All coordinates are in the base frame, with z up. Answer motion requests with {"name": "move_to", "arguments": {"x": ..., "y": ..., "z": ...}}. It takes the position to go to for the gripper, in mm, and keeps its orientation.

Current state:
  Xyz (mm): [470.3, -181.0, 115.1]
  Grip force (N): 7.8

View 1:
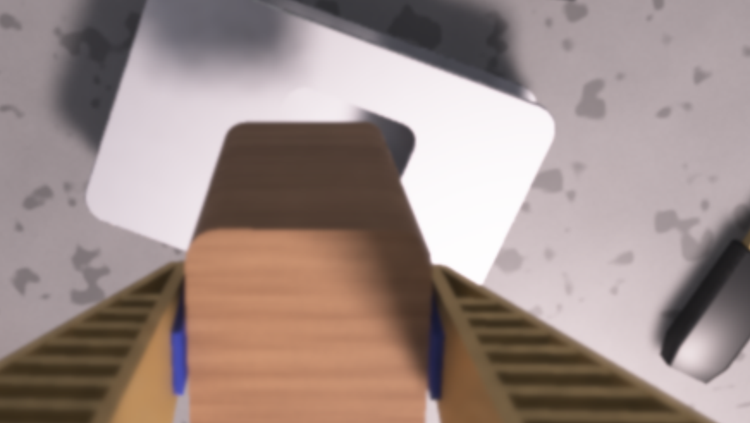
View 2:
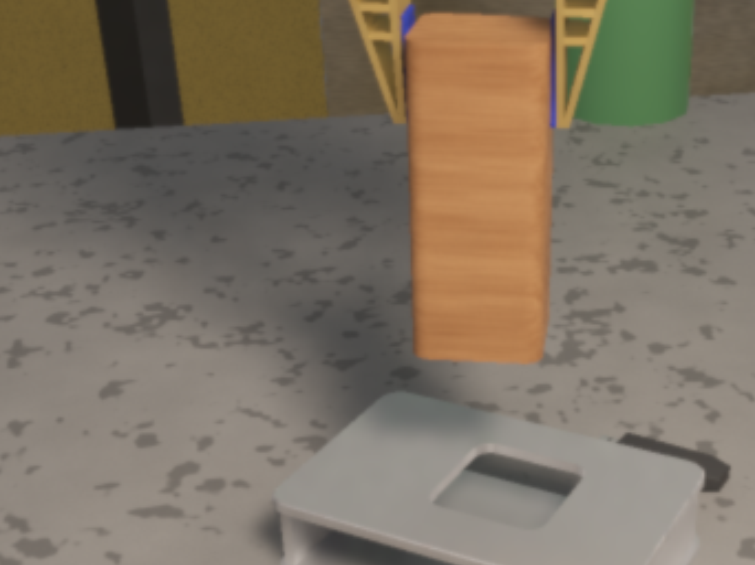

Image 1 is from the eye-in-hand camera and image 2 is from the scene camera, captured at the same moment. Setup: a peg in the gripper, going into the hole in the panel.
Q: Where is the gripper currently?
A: [470.3, -181.0, 115.1]
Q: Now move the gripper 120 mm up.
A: {"name": "move_to", "arguments": {"x": 470.3, "y": -181.0, "z": 235.1}}
